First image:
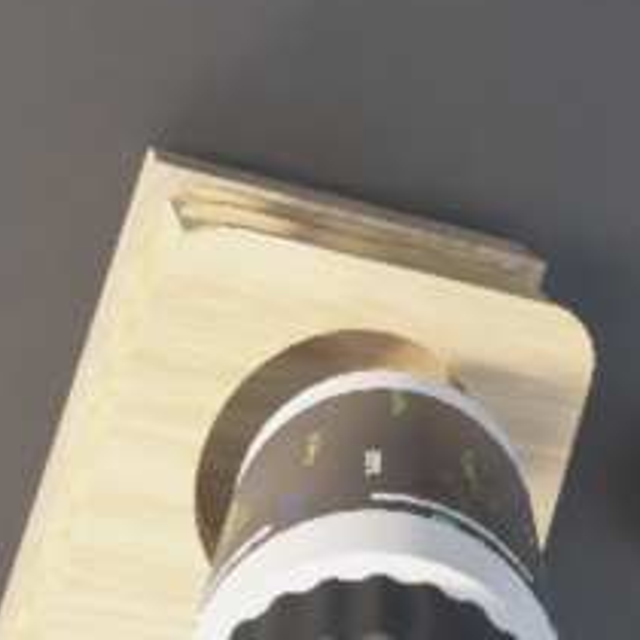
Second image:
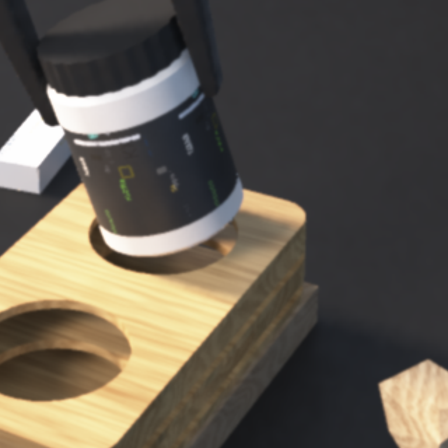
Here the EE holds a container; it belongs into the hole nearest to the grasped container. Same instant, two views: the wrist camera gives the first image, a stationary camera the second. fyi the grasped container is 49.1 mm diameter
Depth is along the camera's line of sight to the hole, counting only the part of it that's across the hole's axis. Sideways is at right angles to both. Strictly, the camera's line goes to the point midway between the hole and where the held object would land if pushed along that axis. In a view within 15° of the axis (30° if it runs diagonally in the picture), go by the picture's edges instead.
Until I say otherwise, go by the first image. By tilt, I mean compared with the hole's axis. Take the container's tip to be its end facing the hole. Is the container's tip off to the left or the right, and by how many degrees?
The right, 15°
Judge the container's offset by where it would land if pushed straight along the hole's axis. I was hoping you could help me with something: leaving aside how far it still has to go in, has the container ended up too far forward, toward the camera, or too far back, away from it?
back
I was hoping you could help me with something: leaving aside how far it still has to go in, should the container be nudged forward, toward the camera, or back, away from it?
forward
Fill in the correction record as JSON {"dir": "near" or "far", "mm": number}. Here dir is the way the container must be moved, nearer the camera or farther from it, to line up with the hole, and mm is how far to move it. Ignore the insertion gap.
{"dir": "near", "mm": 4.6}
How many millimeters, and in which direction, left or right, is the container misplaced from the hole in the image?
2.9 mm, right
